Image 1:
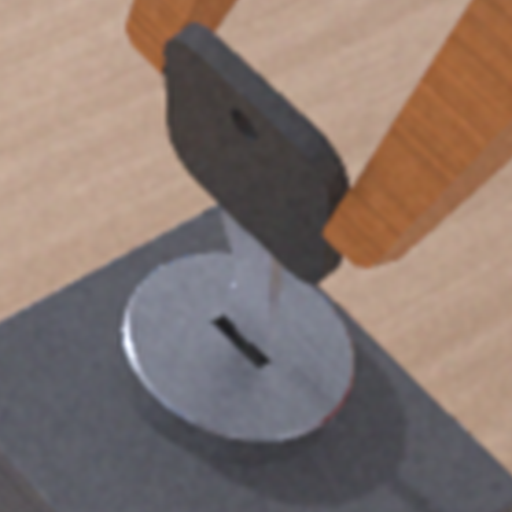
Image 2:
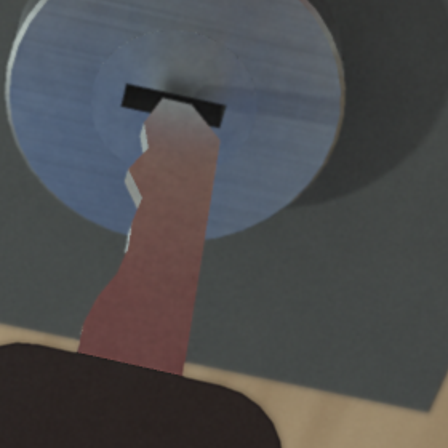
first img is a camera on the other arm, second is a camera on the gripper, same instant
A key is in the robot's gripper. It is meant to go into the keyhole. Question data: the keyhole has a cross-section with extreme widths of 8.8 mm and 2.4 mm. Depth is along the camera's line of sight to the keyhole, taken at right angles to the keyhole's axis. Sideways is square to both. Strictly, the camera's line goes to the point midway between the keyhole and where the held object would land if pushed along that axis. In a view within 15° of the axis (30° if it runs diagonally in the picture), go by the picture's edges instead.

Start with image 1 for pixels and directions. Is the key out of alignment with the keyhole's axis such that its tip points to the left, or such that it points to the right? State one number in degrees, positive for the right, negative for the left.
10
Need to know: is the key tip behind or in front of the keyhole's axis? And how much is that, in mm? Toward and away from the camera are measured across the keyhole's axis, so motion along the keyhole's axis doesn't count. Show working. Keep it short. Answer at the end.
Image 1: tip at (249, 331), keyhole at (240, 341)
Image 2: tip at (175, 108), keyhole at (173, 105)
Let g be the gap along the axis, d the offset away from image 1's camera, and s the offset to the right in image 1
s ≈ 0.4 mm
In image 1 it looks 1.6 mm out along the axis: 0.67 g + 0.74 d = 1.6
In image 2 it looks 0.2 mm out along the axis: 0.5 g - 0.82 d - 0.29 s = 0.2
Solving: g = 1.7 mm, d = 0.6 mm
=> behind, 0.6 mm
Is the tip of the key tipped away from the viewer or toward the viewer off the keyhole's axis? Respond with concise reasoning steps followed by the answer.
Tip at (249, 331)
50 mm back along its center line: (255, 95)
If it were straight, that would be at (391, 18)
The difference has a component of 99.0 px toward the viewer
At about 6.82 px/mm, that's 99.0 / 6.82 = 14.5 mm
Its tail end leans asin(14.5 / 50) = 17° that way, so its tip points away from the viewer
=> away
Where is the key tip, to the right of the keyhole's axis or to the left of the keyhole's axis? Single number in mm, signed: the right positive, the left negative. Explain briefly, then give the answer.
Tip at (249, 331), keyhole at (240, 341)
Gap along the axis ≈ 1.7 mm
Pushed straight in, it lands at (245, 339)
Its miss has a component of 3.1 px to the right
Scale that way ≈ 8.15 px/mm
Offset = 3.1 / 8.15 = 0.4 mm
=> 0.4
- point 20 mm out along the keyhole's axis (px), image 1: (290, 233)
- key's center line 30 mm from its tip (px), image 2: (119, 413)
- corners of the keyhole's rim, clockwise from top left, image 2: (126, 82), (226, 104), (219, 128), (120, 106)
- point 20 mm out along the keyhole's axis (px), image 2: (162, 238)
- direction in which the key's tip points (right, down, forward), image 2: [0.16, -0.85, 0.50]
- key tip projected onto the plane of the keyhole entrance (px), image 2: (175, 98)
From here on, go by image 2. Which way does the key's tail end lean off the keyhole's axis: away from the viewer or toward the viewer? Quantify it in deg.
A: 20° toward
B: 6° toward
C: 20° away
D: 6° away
C
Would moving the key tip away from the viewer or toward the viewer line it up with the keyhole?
away
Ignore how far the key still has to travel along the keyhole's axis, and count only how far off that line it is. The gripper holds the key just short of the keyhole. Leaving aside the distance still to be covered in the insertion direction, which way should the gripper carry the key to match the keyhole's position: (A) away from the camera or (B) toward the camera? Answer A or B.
A
